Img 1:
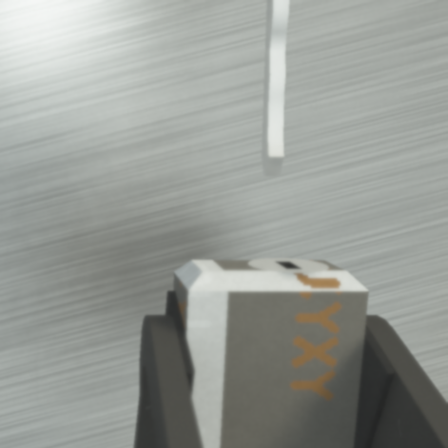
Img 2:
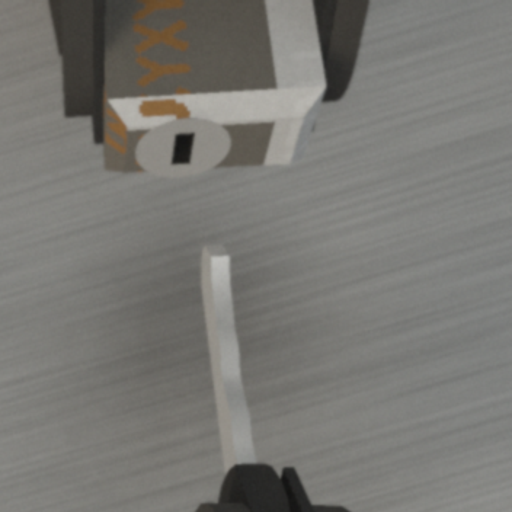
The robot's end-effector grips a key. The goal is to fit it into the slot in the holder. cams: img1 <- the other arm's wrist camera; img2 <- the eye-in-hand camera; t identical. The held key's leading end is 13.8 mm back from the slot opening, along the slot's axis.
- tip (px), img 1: (271, 175)
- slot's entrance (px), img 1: (287, 265)
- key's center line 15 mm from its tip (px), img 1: (275, 75)
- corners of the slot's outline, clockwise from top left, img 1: (274, 261), (289, 261), (302, 269), (286, 269)
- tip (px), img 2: (212, 248)
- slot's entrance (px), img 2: (182, 148)
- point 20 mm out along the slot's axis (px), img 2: (195, 283)
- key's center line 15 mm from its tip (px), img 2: (226, 355)
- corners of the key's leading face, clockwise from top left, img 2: (204, 245), (222, 244), (219, 252), (201, 252)
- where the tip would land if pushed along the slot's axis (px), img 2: (202, 158)
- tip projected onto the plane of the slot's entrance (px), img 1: (266, 262)
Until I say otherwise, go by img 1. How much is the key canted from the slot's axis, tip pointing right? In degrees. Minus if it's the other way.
1.5
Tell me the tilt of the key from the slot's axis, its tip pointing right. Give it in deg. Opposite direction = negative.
1.5
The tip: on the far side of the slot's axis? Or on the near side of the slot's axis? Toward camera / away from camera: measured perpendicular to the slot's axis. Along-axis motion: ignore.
far side
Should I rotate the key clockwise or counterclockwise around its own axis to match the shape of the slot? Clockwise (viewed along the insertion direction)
counterclockwise
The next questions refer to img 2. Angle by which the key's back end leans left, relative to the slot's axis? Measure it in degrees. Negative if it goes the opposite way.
-1.4
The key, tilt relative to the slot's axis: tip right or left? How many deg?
1.4 degrees left
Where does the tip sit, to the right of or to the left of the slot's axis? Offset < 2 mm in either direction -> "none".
right
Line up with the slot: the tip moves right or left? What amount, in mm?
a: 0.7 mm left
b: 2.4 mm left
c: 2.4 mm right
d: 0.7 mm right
b
